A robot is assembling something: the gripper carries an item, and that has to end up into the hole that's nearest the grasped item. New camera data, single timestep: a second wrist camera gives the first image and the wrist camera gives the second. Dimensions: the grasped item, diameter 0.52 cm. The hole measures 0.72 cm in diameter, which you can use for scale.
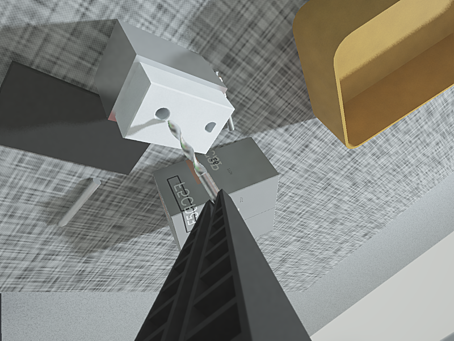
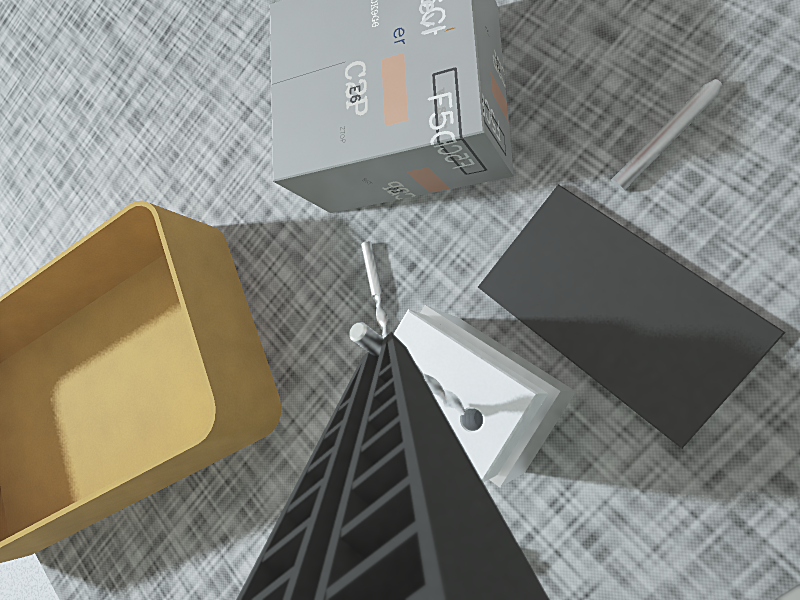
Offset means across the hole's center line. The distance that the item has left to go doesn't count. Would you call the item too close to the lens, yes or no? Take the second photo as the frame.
No
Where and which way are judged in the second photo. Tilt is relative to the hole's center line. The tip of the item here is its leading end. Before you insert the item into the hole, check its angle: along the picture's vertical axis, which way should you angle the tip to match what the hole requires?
Up
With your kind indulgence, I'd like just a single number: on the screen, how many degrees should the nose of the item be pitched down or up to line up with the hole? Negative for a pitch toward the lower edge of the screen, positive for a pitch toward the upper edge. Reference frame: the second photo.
+21°
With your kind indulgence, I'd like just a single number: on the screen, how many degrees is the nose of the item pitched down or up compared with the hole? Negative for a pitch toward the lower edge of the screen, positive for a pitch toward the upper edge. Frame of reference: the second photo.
-21°
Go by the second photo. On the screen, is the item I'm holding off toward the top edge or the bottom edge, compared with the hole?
top
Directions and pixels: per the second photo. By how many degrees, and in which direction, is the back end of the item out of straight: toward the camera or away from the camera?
7°, away from the camera
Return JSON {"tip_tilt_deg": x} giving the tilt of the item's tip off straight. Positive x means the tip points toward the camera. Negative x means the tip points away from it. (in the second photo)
{"tip_tilt_deg": 7}
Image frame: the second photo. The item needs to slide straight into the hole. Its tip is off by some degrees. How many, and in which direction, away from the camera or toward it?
7 degrees, toward the camera.
